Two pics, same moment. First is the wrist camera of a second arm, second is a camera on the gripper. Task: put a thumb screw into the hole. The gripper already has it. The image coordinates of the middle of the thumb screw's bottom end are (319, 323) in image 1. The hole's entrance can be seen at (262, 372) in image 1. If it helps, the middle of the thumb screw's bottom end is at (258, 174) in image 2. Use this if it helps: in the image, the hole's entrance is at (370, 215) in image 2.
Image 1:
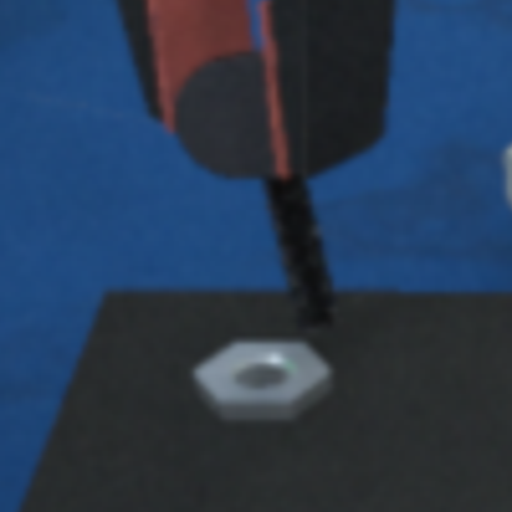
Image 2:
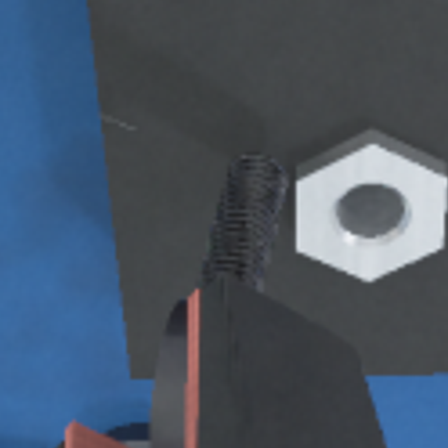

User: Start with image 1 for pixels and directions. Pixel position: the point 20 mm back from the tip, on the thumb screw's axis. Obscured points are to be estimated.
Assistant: (276, 149)
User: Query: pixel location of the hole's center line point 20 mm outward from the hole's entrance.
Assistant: (246, 203)
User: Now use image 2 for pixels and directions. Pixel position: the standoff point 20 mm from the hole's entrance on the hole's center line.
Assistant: (381, 384)
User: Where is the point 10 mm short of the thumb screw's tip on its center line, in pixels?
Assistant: (233, 269)
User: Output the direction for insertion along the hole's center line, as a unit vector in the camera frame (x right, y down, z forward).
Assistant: [0.03, -0.74, 0.67]
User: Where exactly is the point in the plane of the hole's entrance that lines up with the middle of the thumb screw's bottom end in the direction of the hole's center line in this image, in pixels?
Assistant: (258, 168)
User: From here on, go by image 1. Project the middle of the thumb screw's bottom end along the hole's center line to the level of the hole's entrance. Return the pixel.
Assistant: (319, 329)
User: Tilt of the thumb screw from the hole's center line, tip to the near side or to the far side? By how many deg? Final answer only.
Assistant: 12° to the near side
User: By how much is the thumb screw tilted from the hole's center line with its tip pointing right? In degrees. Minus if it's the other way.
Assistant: 8
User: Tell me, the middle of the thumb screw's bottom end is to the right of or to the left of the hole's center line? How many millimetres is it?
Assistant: 6.3 mm right
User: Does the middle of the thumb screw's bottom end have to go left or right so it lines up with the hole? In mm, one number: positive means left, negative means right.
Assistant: 6.3
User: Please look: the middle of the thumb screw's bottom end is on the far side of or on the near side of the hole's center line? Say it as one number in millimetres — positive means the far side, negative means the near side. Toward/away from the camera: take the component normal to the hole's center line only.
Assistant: 8.2
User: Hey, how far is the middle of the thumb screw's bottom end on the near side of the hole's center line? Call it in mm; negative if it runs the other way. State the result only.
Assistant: -8.2
